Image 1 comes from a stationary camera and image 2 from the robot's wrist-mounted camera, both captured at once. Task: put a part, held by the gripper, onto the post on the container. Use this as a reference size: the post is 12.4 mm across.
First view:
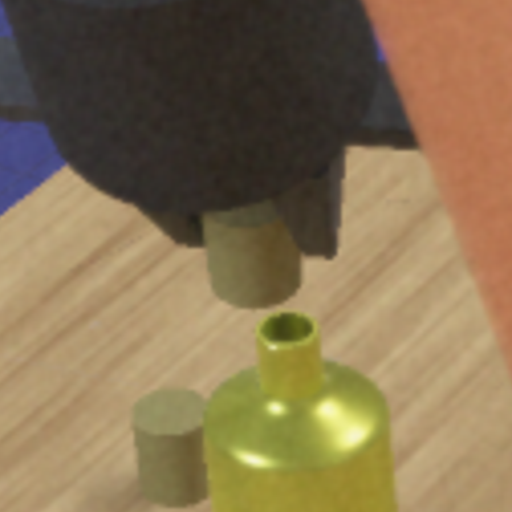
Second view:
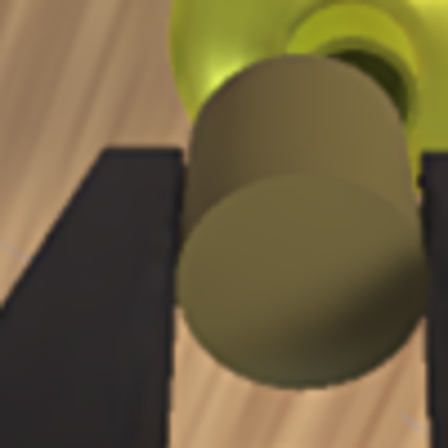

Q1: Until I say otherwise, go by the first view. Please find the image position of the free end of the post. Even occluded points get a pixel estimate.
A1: (286, 328)

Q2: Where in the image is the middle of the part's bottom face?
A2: (256, 278)

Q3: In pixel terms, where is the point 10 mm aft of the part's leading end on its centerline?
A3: (252, 239)

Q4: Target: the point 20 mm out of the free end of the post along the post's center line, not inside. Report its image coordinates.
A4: (278, 242)

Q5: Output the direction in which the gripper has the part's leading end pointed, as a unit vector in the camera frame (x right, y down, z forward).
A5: [0.17, 0.80, 0.57]

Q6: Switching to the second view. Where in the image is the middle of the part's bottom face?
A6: (297, 152)

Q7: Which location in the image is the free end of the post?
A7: (352, 104)

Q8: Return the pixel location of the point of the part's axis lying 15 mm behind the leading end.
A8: (301, 243)

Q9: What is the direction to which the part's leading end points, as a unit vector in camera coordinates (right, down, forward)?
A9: [-0.02, -0.46, 0.89]

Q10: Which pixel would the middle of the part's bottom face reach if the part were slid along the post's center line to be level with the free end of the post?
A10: (298, 110)

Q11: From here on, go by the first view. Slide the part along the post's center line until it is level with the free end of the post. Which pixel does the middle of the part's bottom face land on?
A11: (261, 327)

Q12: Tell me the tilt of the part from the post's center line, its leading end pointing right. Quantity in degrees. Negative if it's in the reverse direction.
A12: 1

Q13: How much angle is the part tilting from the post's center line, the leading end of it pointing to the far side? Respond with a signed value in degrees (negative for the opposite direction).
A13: 8

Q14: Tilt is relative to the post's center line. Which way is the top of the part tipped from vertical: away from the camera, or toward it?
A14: toward

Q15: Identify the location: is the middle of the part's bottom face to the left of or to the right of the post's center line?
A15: left

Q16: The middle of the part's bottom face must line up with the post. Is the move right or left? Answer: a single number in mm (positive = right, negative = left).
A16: 4.8

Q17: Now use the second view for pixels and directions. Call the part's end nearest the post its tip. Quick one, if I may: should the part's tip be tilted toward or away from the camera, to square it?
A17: Away

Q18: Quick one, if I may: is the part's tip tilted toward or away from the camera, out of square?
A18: Toward
